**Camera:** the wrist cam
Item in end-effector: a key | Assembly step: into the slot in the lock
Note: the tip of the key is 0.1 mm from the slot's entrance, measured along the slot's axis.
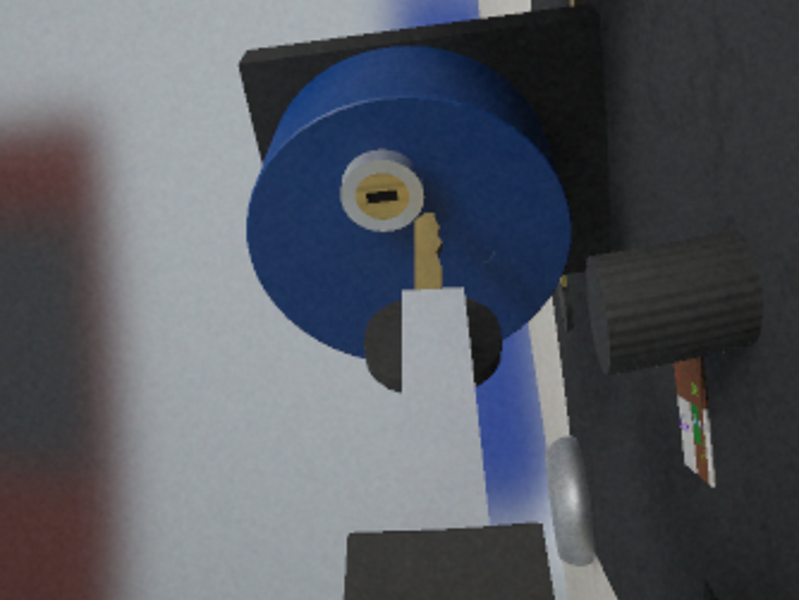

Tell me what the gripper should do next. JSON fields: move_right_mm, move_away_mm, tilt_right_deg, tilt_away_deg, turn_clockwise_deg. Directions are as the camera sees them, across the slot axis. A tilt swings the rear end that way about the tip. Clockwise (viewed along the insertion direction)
{"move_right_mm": -11.2, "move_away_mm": -5.0, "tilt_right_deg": 0, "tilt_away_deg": 0, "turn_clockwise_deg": -5}
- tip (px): (429, 216)
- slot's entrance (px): (382, 196)
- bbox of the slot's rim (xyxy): [365, 189, 398, 203]
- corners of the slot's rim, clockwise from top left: (365, 193), (396, 189), (398, 200), (367, 203)
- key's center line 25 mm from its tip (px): (431, 280)
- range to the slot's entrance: 17.5 cm
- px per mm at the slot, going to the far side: 3.7
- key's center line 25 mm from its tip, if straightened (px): (431, 280)
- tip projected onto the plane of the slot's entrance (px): (429, 216)
